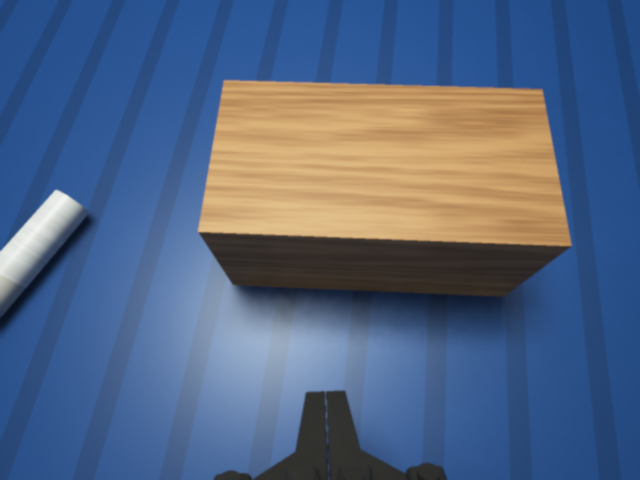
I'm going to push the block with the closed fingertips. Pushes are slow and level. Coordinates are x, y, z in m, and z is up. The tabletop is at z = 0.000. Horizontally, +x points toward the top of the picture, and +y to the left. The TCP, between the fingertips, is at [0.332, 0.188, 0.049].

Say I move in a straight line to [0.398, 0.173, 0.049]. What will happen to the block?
It slides along with almost no turn.

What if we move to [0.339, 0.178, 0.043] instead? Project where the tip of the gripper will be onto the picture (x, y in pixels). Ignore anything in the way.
[358, 390]

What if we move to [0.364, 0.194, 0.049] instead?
[304, 301]

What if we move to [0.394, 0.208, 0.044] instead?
[265, 220]

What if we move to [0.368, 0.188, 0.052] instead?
[325, 284]

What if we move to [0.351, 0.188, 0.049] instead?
[326, 344]

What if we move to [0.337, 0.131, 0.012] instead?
[484, 401]

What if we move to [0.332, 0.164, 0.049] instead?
[409, 412]
